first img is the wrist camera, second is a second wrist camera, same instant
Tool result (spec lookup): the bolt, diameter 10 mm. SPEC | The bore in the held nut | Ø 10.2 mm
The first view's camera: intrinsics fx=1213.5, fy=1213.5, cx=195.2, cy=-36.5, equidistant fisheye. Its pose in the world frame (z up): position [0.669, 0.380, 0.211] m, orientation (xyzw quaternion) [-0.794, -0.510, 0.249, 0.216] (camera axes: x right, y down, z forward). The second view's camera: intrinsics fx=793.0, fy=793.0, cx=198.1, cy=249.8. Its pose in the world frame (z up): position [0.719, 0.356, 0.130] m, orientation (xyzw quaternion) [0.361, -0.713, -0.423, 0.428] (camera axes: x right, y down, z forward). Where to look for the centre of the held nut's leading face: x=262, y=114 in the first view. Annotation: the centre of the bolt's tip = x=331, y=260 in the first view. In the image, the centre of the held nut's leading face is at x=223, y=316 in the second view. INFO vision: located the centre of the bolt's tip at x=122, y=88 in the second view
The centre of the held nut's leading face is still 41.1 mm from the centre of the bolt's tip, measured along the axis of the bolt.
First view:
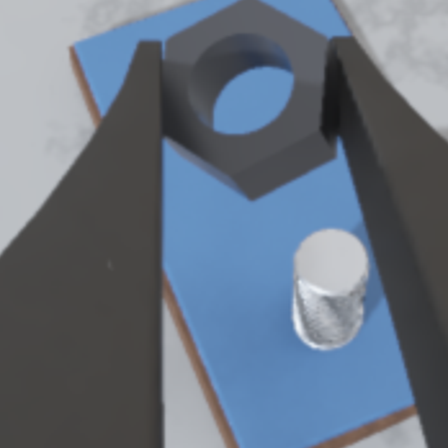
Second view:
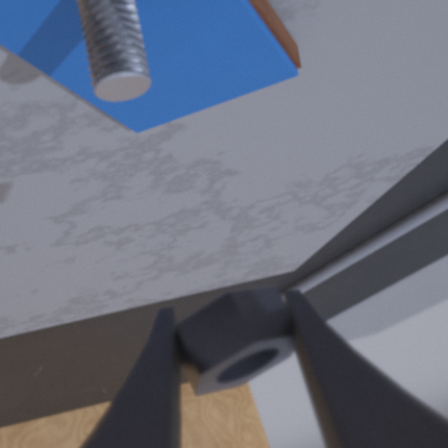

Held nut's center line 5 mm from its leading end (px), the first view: x=249, y=96
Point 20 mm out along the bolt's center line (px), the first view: x=337, y=185
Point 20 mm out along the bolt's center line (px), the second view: x=144, y=201
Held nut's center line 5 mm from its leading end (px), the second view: x=237, y=345
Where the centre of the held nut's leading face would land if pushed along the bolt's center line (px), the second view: x=171, y=69
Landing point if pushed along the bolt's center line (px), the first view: x=267, y=285

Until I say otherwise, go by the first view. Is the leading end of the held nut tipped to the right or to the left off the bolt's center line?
Right

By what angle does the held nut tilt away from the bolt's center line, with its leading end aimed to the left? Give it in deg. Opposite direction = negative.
-12.8

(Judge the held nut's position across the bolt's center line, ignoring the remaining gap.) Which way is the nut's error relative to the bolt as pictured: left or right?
Left

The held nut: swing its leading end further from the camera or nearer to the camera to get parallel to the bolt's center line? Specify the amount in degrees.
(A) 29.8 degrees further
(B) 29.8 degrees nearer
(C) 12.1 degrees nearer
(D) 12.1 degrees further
C

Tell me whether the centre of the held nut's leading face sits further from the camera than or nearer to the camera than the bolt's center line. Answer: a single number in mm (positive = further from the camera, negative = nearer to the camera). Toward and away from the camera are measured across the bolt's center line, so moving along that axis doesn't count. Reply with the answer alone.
-3.9

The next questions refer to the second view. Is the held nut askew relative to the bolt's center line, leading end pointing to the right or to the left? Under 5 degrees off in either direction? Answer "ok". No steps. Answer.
Left

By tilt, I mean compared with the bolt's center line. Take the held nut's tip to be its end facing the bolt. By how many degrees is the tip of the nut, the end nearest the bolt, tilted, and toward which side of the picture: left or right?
13.5° to the left
